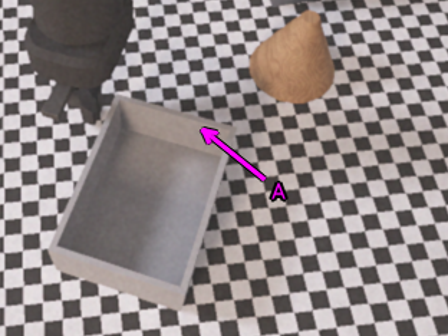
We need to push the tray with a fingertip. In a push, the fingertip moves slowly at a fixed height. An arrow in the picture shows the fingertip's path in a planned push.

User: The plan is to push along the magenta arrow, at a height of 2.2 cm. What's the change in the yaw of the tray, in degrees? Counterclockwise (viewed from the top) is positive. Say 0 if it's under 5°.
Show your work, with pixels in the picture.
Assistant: The push goes from [263, 178] to [203, 130].
In the picture, it goes mostly left.
The center of mass is at [147, 201].
The push's line passes above the center of mass.
Pushing left, above the center of mass, turns it counterclockwise.
Answer: 19
